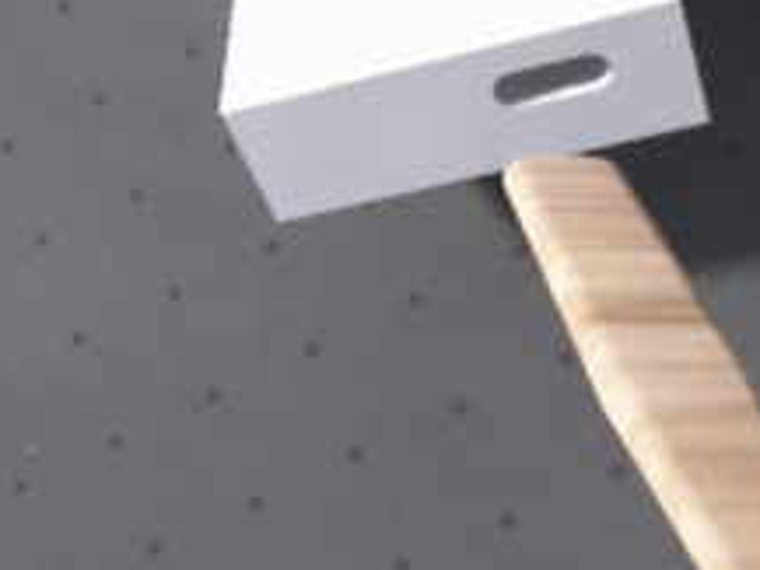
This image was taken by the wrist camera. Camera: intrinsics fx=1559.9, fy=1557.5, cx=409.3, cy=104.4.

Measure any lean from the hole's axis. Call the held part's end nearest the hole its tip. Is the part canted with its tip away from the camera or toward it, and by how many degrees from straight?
Tip away from the camera, 20°
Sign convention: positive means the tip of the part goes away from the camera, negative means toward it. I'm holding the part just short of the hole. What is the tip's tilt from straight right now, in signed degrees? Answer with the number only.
20
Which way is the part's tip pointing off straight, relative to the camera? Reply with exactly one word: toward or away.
away
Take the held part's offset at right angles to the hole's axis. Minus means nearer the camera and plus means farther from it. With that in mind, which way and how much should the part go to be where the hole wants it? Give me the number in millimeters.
-2.4 mm
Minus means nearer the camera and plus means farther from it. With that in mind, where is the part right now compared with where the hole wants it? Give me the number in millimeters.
+2.4 mm
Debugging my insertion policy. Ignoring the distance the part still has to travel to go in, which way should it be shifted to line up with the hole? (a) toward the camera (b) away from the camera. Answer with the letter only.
a
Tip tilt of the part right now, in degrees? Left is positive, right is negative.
+9°
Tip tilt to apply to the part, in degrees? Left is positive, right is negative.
-9°
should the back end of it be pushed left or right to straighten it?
left
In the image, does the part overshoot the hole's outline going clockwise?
Yes.
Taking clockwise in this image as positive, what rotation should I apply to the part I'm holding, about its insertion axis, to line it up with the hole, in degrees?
-22°
